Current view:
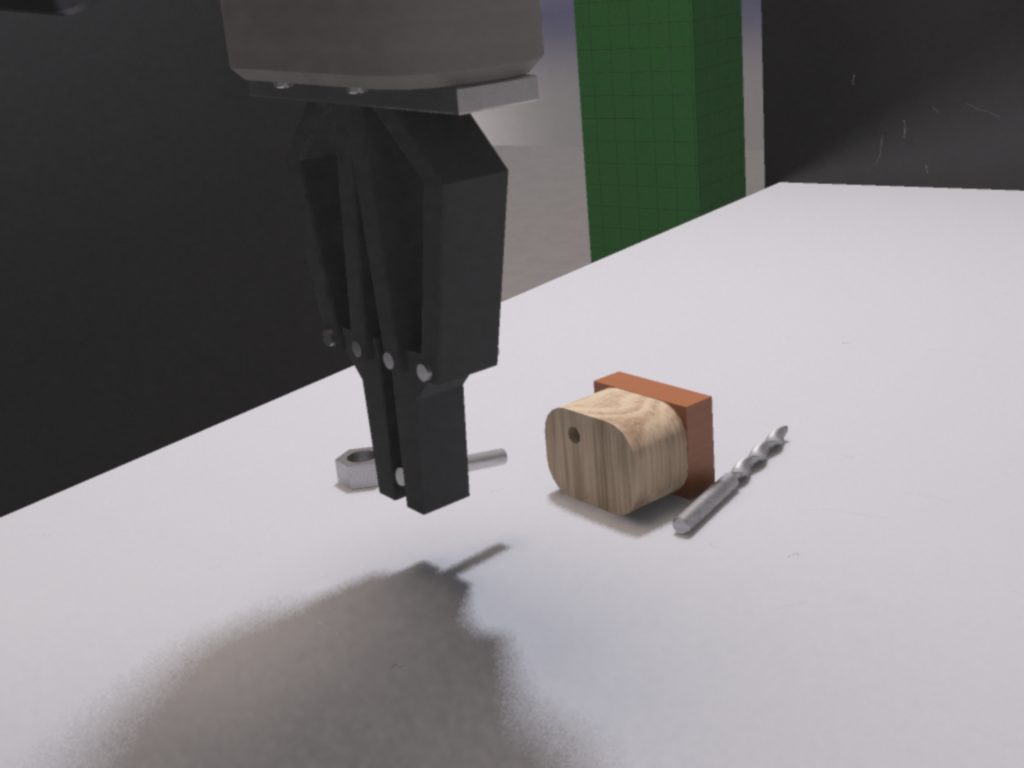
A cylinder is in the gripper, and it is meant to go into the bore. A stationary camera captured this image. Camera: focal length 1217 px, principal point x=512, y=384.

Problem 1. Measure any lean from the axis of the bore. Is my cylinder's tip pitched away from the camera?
Yes.

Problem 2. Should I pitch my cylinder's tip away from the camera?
No.

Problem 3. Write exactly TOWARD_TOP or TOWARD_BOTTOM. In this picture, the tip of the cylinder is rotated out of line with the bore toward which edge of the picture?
TOWARD_BOTTOM

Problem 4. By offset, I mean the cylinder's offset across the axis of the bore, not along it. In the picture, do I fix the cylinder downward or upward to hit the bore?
Fix it downward in the picture.
